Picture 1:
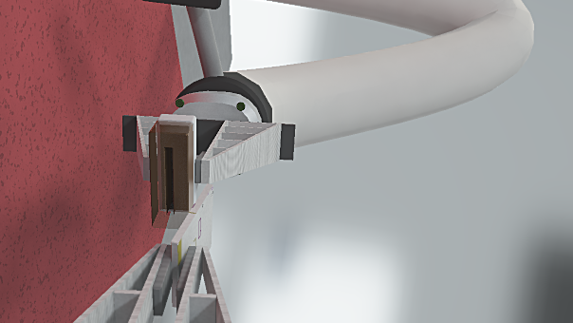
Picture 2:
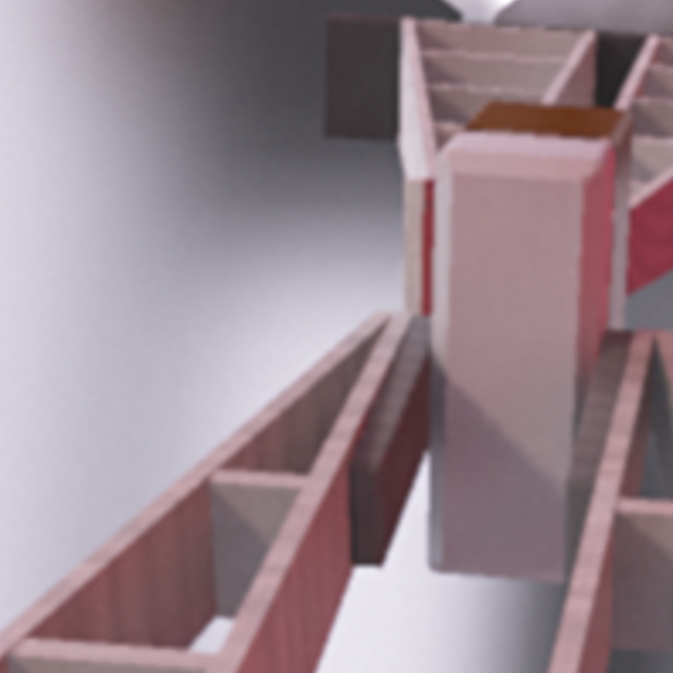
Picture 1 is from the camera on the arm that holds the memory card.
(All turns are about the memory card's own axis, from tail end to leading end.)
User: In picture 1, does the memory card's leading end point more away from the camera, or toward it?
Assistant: away
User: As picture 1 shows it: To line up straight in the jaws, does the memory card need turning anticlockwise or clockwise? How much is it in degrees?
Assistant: anticlockwise, 2 deg
